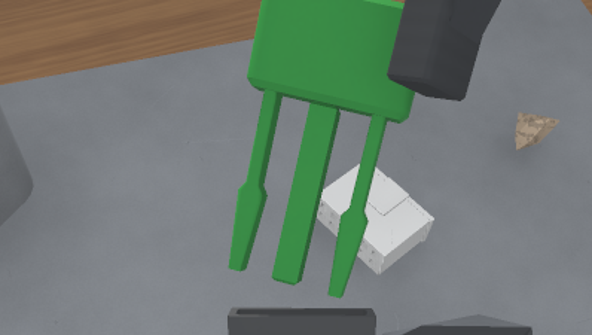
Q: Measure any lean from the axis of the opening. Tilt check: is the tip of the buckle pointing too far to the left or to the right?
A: left
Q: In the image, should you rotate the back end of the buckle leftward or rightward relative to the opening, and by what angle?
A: Leftward, 13°
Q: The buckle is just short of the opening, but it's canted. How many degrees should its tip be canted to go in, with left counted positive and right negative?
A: -13°
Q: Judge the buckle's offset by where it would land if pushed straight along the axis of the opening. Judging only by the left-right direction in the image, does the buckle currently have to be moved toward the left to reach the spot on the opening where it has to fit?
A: No
